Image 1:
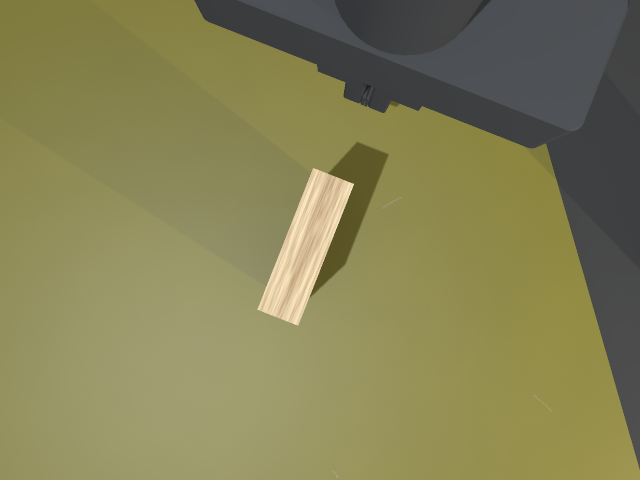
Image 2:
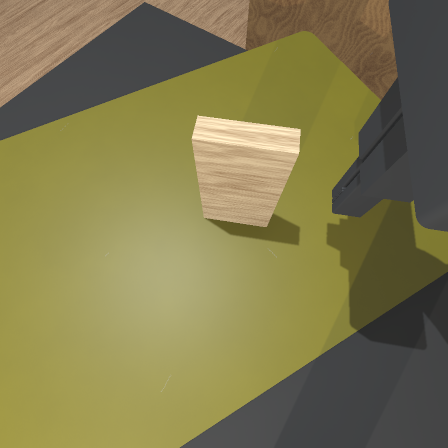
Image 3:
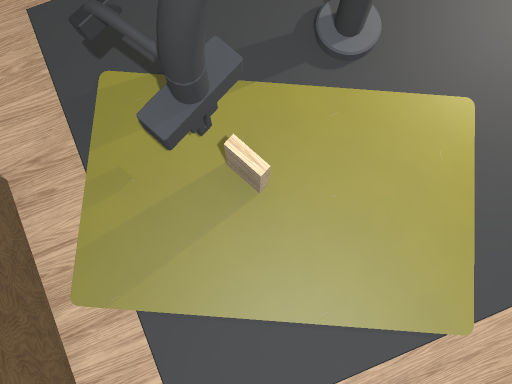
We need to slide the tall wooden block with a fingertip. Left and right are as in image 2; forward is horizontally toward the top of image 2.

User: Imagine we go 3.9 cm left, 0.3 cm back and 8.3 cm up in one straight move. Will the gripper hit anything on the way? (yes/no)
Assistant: no
